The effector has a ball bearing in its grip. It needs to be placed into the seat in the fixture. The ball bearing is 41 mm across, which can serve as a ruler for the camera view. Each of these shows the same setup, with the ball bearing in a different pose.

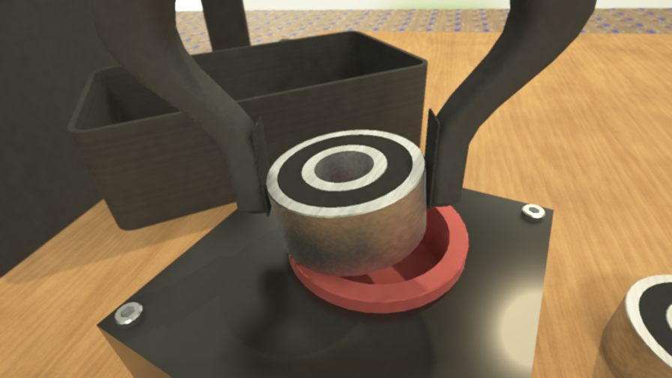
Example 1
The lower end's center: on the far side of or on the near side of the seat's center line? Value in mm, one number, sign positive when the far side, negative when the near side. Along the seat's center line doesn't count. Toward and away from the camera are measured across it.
0.3
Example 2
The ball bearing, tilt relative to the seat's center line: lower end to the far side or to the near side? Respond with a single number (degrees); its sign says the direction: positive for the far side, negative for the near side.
-1
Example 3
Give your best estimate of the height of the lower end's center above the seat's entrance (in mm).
2.2 mm

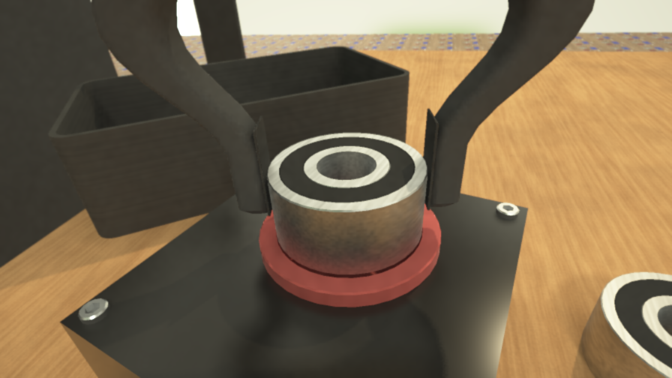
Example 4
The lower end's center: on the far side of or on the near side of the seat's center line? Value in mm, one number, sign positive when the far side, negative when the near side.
0.0
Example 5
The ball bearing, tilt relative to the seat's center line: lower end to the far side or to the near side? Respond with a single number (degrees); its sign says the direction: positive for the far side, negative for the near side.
0
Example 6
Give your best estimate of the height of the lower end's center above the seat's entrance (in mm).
1.0 mm

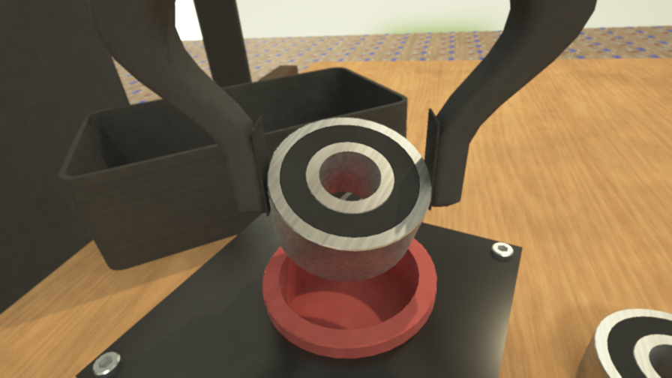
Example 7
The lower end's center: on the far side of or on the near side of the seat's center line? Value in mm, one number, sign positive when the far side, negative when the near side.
6.7
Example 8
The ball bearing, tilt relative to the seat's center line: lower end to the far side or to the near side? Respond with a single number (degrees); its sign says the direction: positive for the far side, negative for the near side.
23
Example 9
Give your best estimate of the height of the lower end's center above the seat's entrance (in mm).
15.9 mm

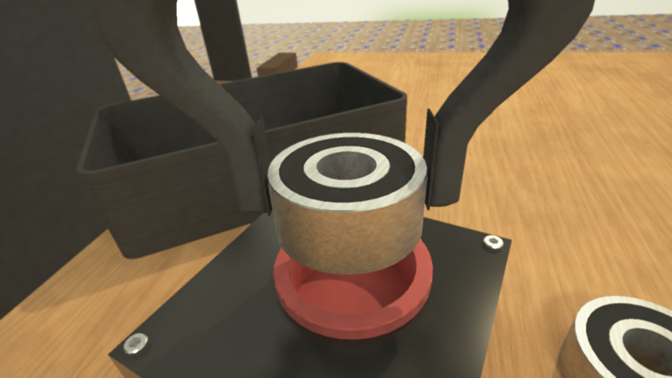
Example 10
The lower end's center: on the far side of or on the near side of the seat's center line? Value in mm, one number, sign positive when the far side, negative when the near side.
-4.5
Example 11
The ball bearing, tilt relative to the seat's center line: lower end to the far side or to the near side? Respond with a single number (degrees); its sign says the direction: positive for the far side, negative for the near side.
-2
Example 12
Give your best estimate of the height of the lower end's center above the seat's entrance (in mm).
19.7 mm

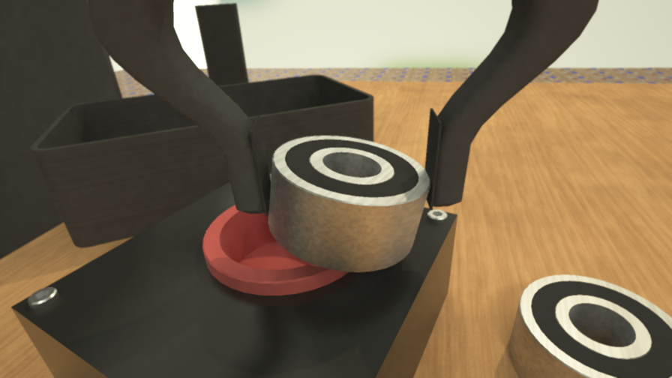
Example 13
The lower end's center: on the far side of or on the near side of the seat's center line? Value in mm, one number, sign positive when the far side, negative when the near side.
-10.4
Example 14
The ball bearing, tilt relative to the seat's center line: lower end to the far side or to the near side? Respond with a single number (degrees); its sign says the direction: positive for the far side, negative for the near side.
1
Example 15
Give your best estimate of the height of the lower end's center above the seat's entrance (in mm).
5.9 mm

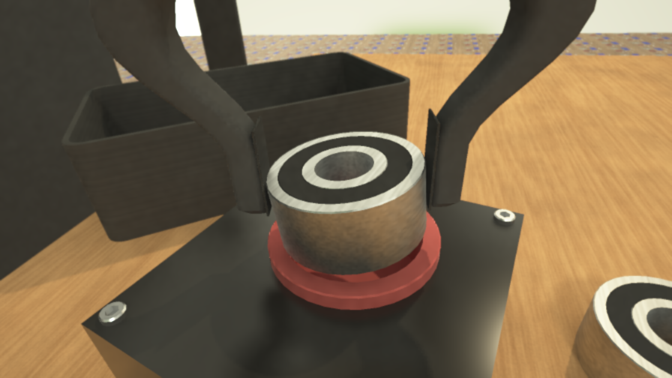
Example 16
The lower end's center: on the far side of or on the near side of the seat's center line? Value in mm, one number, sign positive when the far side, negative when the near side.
-3.1
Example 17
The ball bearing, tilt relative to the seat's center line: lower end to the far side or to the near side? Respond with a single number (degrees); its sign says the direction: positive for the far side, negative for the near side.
0
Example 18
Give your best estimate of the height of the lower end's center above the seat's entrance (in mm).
5.8 mm

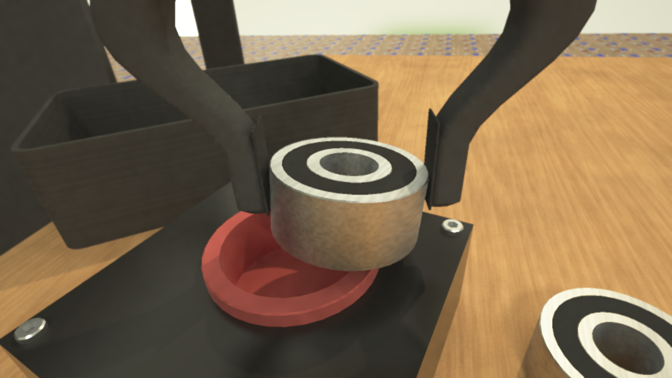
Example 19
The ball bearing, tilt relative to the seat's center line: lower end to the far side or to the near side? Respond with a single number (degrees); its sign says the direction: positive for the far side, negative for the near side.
-4
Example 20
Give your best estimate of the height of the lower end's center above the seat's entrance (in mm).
5.5 mm

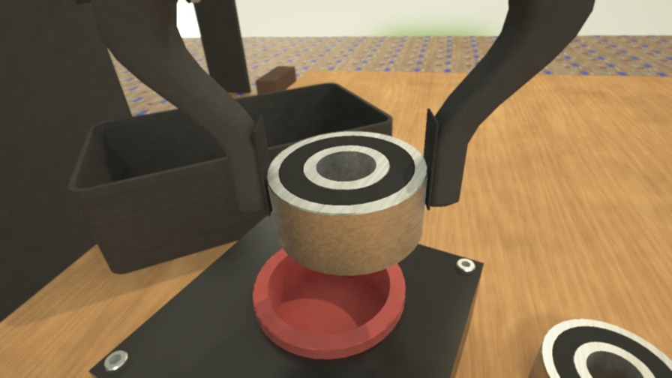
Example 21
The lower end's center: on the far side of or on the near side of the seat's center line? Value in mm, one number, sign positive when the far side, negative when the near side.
-5.0
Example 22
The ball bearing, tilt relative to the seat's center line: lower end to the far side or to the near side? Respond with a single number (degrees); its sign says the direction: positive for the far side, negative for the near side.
2
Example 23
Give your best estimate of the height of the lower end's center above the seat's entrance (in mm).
28.6 mm
